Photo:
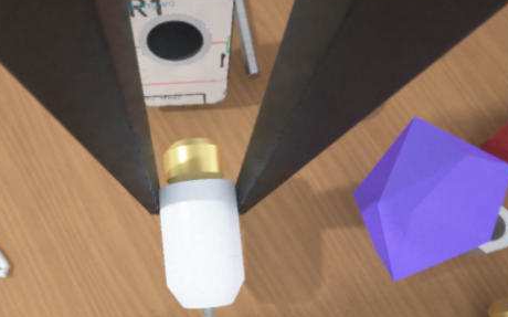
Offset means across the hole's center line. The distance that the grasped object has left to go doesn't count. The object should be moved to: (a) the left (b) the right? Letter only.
a
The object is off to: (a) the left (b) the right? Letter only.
b
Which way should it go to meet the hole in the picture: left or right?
Left
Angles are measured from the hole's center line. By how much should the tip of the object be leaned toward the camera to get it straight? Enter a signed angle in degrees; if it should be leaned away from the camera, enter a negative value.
-9°
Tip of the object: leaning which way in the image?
Left
